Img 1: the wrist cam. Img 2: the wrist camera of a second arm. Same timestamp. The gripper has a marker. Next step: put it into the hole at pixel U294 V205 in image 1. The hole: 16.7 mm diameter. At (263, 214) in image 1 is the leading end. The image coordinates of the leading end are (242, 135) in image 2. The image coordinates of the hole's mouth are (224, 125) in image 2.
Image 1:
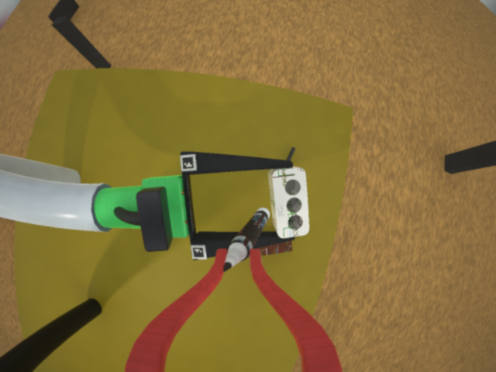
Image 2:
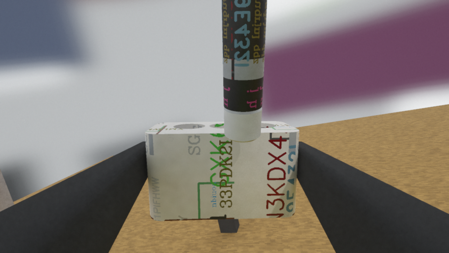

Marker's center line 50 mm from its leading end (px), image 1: (253, 229)
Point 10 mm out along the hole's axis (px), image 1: (296, 207)
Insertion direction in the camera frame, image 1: [-0.01, -0.13, 0.99]
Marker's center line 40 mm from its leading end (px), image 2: (243, 23)
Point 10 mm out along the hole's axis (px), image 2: (224, 106)
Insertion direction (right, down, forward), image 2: [0.01, 0.98, 0.17]
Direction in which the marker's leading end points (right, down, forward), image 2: [0.02, 0.91, 0.41]
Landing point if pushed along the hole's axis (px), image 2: (242, 139)
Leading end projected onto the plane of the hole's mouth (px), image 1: (262, 213)

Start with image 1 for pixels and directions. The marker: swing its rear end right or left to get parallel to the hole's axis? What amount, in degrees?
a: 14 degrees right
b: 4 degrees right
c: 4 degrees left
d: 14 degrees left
a

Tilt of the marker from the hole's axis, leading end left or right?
Right

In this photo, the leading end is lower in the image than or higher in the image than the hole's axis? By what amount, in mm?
Lower, 9 mm

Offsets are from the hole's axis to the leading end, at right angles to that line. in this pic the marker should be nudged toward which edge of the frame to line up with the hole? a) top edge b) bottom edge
a
